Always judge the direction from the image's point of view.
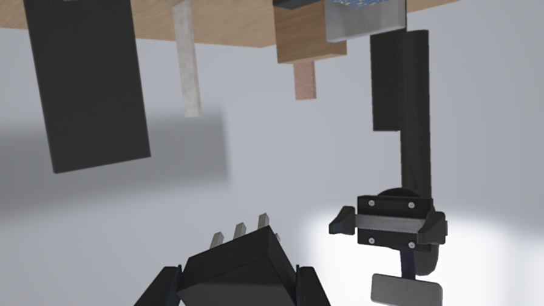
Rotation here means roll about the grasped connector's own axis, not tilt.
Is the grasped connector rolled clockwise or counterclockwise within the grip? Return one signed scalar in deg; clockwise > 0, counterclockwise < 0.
-26
